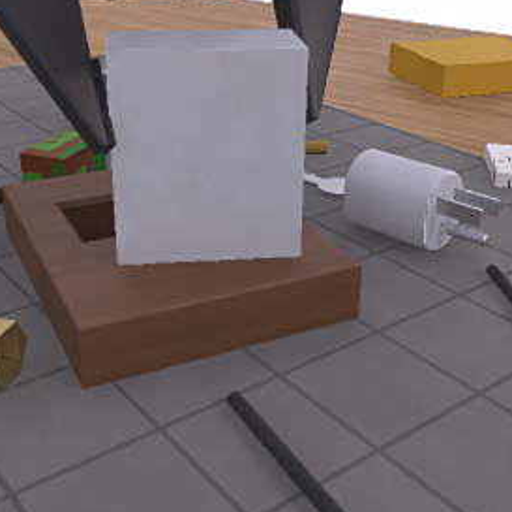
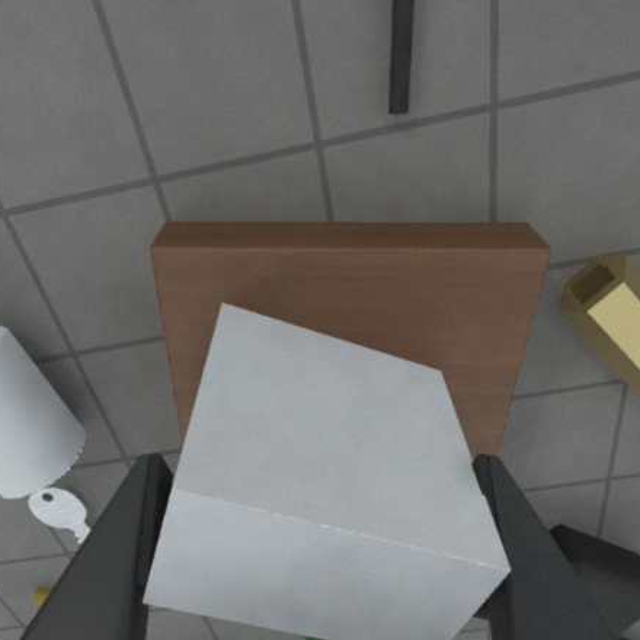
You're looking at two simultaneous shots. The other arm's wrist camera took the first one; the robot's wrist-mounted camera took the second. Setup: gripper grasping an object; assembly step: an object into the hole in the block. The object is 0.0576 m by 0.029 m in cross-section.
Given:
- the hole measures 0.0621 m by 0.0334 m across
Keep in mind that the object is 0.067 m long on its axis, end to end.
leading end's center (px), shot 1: [207, 241]
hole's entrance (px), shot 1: [156, 206]
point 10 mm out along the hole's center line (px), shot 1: [155, 181]
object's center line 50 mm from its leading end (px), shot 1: [205, 93]
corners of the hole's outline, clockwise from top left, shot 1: [60, 204], [216, 179], [253, 209], [85, 239]
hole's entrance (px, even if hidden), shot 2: [332, 484]
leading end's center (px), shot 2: [316, 385]
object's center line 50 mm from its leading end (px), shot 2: [319, 520]
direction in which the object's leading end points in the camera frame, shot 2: [0.00, -0.63, 0.77]
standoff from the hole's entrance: 0.2 mm
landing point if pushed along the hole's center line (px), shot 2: [316, 385]
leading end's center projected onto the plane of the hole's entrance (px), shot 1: [207, 241]
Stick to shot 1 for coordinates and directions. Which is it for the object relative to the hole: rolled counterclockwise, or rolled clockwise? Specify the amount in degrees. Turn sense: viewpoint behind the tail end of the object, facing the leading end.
clockwise, 19°
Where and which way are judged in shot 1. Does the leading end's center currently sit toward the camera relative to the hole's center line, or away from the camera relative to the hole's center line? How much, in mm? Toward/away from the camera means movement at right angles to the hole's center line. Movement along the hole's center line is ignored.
toward, 30.6 mm
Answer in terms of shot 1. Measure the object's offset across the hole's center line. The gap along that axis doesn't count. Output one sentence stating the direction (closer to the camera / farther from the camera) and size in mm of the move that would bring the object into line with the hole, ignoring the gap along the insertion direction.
Move it 30.6 mm farther from the camera.
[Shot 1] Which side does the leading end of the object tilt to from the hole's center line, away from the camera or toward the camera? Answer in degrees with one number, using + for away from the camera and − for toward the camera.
0
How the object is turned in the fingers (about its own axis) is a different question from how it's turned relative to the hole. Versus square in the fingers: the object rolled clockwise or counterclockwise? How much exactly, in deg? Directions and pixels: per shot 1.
clockwise, 19°
